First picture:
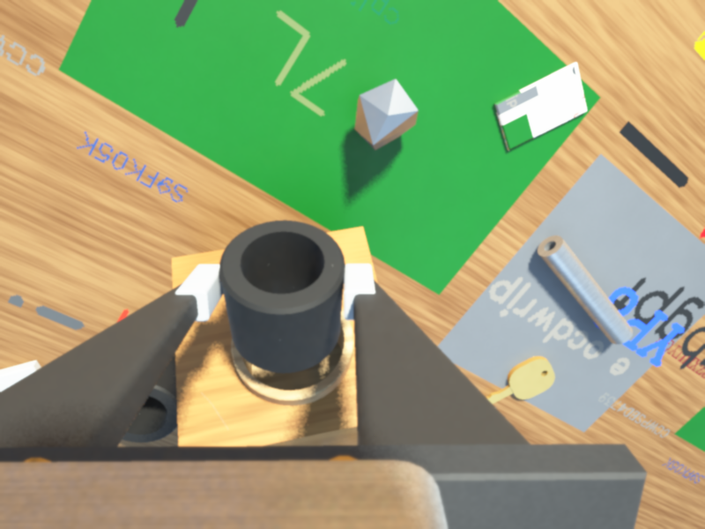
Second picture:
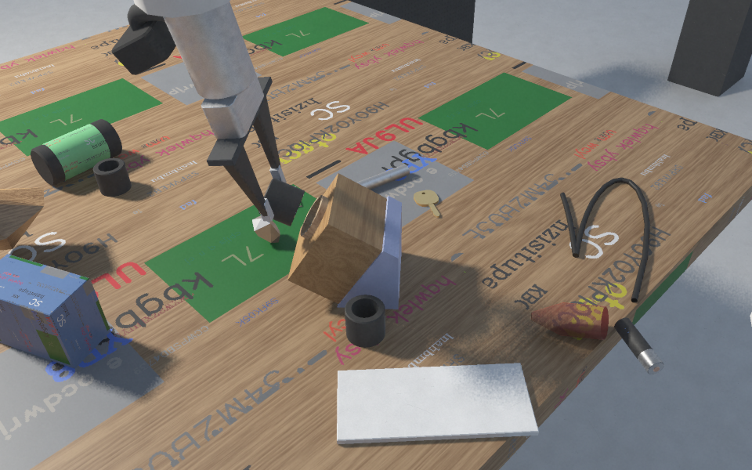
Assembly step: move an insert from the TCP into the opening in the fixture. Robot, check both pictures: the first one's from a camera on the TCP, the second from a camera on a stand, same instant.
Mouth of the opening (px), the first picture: [292, 339]
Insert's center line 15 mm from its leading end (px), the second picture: [281, 202]
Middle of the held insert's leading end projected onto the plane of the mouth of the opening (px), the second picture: [311, 215]
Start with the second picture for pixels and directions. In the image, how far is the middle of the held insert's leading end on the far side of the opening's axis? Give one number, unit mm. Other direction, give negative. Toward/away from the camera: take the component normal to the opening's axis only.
-1.0
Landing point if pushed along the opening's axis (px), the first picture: [290, 342]
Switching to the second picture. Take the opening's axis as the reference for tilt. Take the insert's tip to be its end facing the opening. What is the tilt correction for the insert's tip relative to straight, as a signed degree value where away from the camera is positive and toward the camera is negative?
+10°
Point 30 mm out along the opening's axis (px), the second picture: [280, 200]
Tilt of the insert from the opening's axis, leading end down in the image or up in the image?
Up
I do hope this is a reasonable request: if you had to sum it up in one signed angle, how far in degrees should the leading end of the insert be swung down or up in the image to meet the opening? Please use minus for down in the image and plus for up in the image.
-4°
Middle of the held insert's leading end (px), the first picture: [286, 325]
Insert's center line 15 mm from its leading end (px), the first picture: [284, 295]
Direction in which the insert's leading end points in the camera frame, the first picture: [-0.06, 0.65, 0.76]
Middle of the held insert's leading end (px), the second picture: [297, 208]
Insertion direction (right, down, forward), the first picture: [0.00, 0.50, 0.86]
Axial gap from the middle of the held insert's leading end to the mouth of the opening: 13.2 mm
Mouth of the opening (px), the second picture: [311, 215]
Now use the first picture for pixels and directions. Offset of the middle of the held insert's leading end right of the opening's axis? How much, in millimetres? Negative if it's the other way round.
-0.8
